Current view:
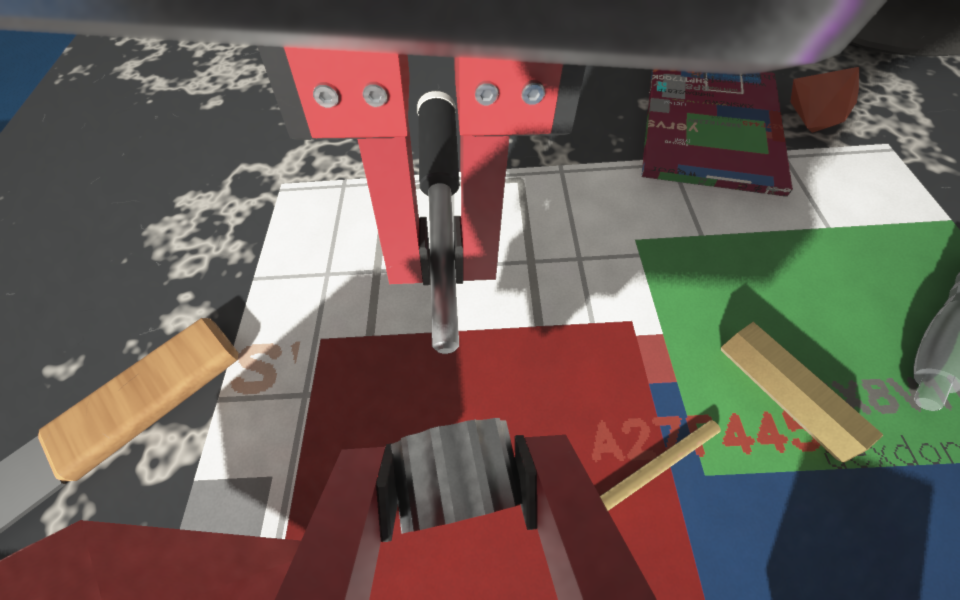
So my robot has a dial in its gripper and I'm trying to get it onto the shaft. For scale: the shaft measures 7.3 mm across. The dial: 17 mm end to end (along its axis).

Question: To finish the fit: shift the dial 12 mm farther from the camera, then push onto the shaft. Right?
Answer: No. Tilt the dial's back end 8.4 deg left, pivoting on its leading end. Then make that move, and slide it straight on.
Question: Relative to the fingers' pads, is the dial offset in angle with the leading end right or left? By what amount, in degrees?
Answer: 8.4 deg left
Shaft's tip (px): [446, 350]
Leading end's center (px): [449, 433]
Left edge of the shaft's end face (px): [438, 351]
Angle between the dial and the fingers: 54.5 deg
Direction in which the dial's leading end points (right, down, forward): [-0.21, -0.89, 0.41]
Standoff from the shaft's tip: 23 mm
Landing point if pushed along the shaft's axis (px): [445, 335]
